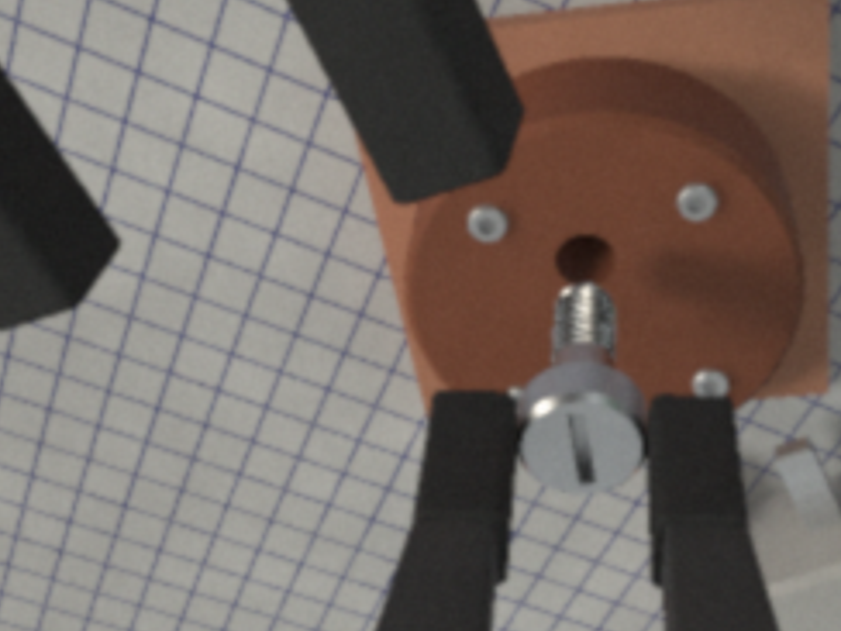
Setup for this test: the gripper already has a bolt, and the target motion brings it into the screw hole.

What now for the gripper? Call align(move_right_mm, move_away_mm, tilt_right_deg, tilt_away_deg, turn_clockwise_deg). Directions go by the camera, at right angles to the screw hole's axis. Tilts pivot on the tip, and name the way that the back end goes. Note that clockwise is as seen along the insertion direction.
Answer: align(0.0, 0.1, 0, 0, 0)
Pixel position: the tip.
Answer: (584, 307)
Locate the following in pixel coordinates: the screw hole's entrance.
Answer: (585, 260)
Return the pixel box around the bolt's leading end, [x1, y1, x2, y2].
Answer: [555, 282, 614, 332]
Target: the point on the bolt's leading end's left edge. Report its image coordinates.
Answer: (555, 307)
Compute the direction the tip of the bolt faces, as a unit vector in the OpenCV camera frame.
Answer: [0.01, -0.65, 0.76]
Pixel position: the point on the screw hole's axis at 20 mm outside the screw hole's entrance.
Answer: (584, 344)
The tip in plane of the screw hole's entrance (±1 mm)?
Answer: no
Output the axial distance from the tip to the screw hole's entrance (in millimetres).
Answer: 12
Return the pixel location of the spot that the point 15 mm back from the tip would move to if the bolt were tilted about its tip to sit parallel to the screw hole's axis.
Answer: (583, 376)
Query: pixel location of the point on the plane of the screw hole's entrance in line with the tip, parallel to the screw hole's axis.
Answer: (585, 260)
